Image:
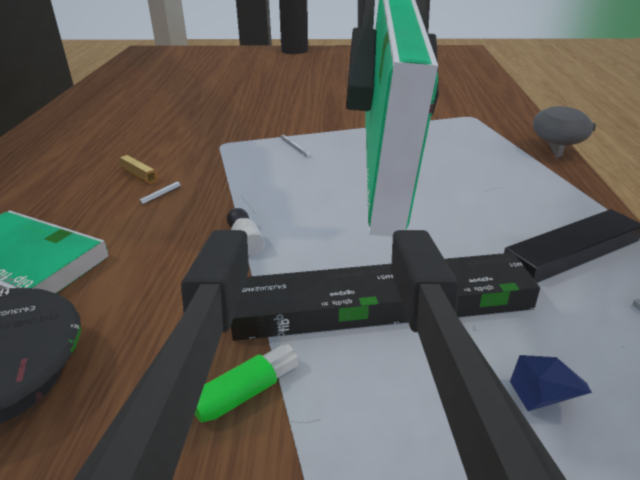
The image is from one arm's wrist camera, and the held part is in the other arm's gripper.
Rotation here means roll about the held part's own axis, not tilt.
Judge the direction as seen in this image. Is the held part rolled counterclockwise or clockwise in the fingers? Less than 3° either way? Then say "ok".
ok
